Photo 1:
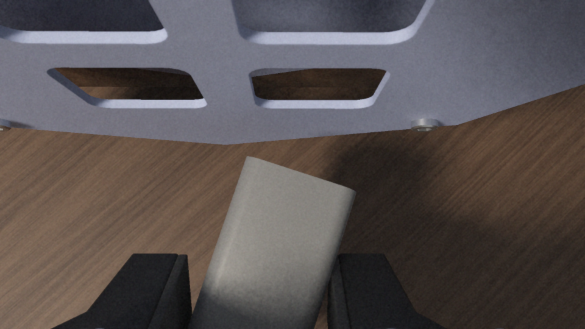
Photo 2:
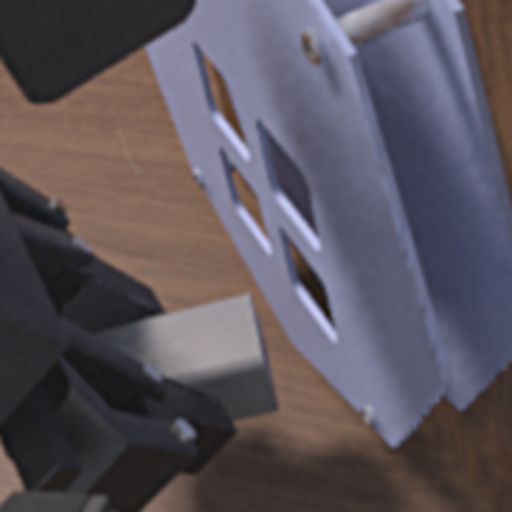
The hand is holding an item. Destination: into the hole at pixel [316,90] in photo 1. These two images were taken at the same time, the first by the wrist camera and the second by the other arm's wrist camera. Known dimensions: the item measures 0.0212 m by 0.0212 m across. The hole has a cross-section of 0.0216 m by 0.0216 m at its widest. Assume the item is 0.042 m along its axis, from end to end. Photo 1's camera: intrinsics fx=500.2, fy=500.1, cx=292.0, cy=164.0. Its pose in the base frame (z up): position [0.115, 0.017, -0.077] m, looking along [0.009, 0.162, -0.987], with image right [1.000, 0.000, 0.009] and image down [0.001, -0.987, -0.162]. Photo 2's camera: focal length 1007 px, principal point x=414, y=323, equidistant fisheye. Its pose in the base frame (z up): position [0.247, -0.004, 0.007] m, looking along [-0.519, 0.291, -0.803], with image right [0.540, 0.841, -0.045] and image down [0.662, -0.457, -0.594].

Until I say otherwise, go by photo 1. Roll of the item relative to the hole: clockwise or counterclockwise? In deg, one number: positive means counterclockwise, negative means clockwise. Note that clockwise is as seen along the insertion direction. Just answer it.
0

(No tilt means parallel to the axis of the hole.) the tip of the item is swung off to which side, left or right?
right

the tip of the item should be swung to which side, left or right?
left

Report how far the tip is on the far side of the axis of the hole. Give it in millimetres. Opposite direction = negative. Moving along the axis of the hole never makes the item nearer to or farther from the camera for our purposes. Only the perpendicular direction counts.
18

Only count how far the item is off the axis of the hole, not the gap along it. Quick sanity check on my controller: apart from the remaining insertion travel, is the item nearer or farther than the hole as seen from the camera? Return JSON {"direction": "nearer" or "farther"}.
{"direction": "farther"}
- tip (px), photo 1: x=300, y=179
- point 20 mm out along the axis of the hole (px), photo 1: x=317, y=210
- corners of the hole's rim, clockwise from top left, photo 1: x=246, y=68, x=394, y=68, x=370, y=108, x=256, y=108
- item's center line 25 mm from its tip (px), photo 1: x=260, y=302
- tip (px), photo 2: x=264, y=352
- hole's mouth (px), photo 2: x=307, y=284
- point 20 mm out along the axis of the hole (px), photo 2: x=224, y=328
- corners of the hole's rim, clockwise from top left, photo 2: x=276, y=220, x=326, y=285, x=338, y=348, x=290, y=284
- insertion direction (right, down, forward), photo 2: [0.84, -0.46, 0.29]
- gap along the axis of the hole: 13 mm
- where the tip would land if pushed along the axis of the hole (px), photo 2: x=312, y=327
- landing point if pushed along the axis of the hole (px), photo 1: x=300, y=117

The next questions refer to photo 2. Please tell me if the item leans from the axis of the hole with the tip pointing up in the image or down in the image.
down

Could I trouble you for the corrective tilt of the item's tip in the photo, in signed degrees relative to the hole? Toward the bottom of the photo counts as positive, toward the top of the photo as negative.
-14°
